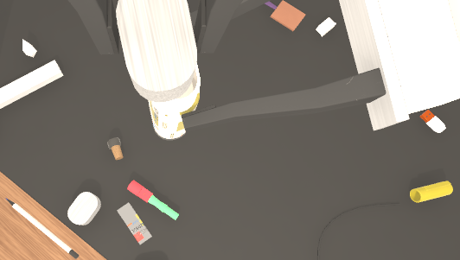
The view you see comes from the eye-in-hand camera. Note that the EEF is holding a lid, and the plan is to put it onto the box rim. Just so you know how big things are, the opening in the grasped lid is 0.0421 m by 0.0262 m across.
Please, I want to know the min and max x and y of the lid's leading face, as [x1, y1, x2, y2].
[122, 3, 193, 102]

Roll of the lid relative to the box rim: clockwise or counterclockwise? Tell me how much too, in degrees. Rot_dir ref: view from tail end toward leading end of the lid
0 degrees

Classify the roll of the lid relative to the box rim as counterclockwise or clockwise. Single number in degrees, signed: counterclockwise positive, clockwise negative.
0

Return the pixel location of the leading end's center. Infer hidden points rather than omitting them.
(158, 53)

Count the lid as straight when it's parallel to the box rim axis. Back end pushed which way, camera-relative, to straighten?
Away from the camera.

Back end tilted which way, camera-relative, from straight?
Toward the camera.

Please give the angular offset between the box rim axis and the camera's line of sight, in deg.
24 degrees

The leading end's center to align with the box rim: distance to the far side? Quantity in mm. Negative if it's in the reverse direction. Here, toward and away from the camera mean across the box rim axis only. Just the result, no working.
3

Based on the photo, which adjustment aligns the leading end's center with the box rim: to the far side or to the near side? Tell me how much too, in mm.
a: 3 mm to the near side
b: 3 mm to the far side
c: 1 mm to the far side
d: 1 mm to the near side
b

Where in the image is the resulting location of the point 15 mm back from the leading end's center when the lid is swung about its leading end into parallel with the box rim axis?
(158, 36)

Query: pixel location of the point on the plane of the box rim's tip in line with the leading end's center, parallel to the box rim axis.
(158, 69)

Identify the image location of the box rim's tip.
(173, 65)

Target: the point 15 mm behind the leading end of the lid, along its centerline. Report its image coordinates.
(157, 38)

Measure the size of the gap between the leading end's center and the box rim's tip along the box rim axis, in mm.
18 mm

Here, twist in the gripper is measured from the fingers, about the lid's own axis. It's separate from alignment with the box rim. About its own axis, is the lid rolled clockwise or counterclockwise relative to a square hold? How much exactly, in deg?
counterclockwise, 11 degrees
